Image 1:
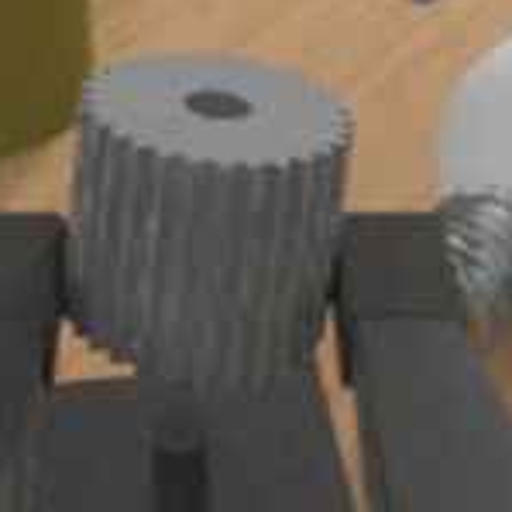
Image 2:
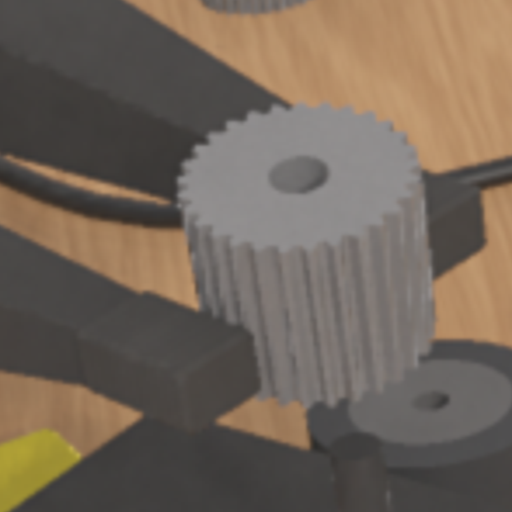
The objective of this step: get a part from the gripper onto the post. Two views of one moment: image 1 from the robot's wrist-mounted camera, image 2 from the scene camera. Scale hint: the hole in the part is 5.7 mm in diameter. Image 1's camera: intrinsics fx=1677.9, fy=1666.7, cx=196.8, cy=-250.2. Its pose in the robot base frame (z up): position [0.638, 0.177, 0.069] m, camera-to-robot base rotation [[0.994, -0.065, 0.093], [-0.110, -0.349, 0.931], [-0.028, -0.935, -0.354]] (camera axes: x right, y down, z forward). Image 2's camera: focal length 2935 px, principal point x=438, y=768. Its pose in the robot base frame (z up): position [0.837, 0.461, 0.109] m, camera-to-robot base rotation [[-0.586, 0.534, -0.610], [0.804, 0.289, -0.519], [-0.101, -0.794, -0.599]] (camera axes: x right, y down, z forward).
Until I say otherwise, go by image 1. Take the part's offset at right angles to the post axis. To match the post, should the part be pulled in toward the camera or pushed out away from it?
Pushed out
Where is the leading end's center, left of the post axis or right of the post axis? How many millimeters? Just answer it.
1.6 mm right
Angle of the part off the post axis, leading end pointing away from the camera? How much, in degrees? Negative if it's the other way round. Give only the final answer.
-9
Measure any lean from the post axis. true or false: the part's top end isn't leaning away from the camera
false
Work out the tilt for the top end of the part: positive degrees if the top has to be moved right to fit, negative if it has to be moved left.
-8°
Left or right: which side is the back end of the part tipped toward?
Right
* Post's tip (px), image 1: x=178, y=429
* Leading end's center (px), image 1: x=193, y=310
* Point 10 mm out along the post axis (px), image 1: x=175, y=337
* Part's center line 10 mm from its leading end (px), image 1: x=206, y=202
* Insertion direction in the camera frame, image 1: [0.03, 0.93, 0.35]
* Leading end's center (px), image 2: x=320, y=331
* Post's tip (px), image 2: x=355, y=446
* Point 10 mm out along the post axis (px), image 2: x=343, y=358
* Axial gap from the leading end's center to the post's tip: 13.6 mm
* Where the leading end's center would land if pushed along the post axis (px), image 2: x=337, y=450
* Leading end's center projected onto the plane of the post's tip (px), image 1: x=197, y=436
